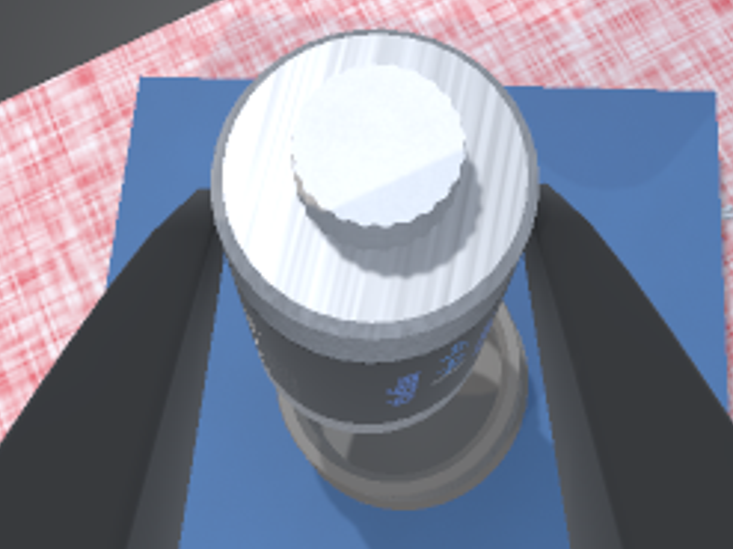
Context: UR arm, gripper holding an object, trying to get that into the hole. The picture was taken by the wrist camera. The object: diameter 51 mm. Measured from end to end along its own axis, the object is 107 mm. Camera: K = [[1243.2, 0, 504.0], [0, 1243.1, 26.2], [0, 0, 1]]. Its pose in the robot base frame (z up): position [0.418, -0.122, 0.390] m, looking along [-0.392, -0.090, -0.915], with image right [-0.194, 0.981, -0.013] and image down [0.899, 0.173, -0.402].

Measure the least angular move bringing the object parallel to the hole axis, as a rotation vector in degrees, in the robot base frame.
[6, 4, 0]
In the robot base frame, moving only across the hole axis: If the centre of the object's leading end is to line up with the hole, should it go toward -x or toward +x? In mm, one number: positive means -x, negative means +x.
-3.3
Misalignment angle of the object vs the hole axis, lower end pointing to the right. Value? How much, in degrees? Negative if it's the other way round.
-7
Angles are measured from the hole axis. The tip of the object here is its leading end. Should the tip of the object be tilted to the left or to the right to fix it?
The tip should be tilted to the right.
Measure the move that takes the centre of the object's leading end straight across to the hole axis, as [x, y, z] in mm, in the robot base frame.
[3.3, 2.8, 0.0]
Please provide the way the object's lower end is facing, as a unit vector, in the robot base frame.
[0.07, -0.11, -0.99]
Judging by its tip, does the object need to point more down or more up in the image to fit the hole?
up
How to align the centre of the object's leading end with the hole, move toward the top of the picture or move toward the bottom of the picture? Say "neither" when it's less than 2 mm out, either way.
down
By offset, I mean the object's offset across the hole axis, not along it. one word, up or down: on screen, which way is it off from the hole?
up
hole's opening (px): [398, 364]
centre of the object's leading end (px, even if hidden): [370, 316]
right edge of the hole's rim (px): [501, 364]
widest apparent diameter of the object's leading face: 213 px
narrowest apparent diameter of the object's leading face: 207 px
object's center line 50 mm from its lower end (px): [373, 253]
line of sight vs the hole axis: 10°
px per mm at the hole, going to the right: 3.9
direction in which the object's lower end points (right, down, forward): [-0.11, 0.44, 0.89]
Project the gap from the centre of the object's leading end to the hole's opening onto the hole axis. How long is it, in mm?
Can't tell exactly when looking along the axis: roughly 20 to 54 mm. A look from the side would help.
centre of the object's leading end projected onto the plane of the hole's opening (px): [390, 349]
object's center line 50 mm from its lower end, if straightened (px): [341, 265]
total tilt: 7°
